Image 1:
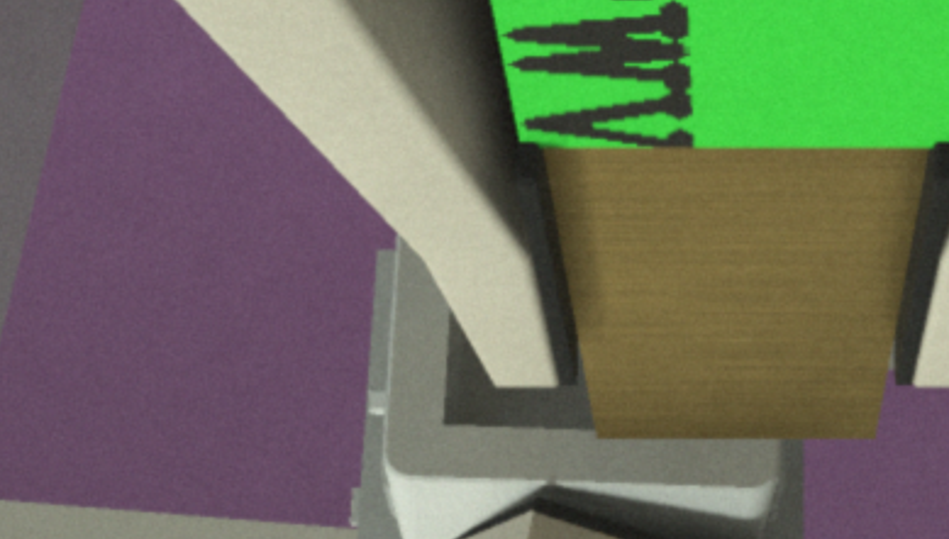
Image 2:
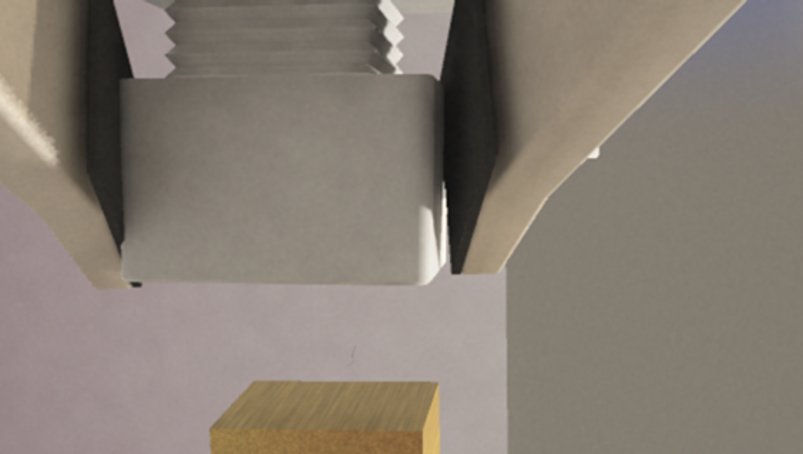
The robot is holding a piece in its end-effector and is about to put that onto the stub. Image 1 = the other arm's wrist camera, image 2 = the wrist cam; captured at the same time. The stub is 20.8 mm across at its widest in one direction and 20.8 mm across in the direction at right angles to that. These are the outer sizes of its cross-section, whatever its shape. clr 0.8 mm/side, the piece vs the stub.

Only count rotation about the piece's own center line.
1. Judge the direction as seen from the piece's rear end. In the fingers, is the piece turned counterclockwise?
No

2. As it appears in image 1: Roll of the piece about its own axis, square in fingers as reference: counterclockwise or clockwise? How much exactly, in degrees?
10° counterclockwise

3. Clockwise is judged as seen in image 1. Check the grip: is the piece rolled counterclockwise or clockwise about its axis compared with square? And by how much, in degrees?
10° counterclockwise

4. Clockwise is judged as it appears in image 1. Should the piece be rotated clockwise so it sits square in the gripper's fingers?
Yes
